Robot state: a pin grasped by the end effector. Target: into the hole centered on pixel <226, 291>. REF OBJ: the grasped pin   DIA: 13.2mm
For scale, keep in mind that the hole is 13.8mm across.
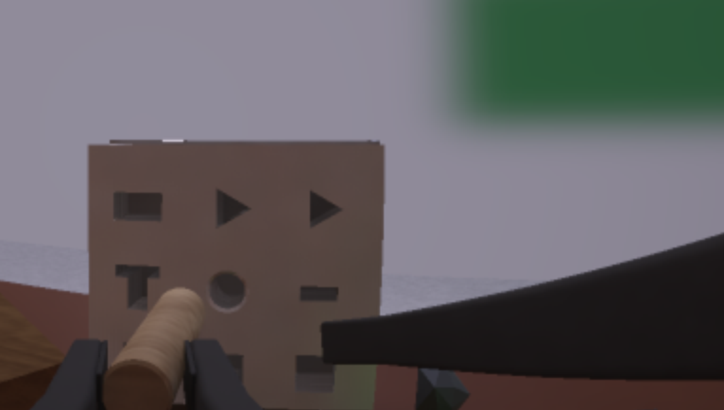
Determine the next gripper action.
Swing the pin's back end 4 degrees left, pivoting on its tip. Move the pin 2.6 mm right and 12.0 mm toward the bottom of the picture. Then slide it straight in.
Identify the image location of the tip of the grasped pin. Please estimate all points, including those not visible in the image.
(180, 311)
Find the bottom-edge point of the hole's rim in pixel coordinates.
(226, 309)
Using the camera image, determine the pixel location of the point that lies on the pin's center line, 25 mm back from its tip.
(168, 335)
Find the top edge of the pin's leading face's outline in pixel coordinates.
(181, 290)
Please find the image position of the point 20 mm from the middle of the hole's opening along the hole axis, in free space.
(219, 303)
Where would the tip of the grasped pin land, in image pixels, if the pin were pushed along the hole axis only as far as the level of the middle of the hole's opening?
(220, 260)
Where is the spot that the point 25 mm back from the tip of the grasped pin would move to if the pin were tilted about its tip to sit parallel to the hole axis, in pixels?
(160, 337)
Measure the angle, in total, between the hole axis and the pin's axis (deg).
4
